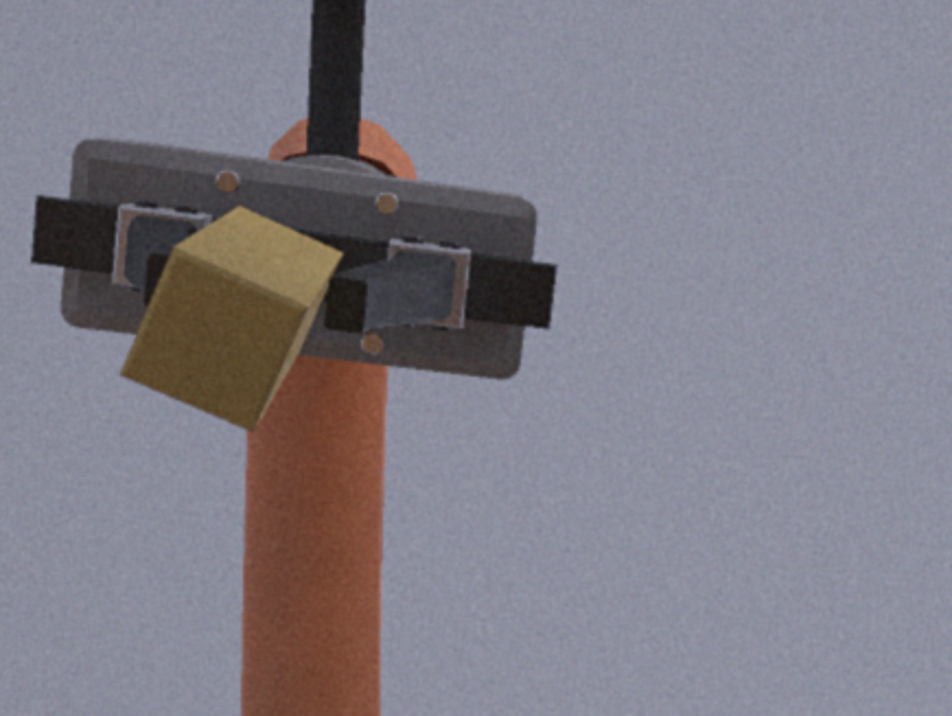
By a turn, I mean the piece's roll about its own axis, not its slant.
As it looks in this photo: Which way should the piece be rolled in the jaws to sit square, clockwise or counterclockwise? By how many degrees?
Counterclockwise, 18°
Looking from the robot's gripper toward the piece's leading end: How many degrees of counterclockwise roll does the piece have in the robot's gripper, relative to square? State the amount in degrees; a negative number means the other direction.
18
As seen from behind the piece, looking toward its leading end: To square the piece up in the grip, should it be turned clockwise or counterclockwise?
Clockwise
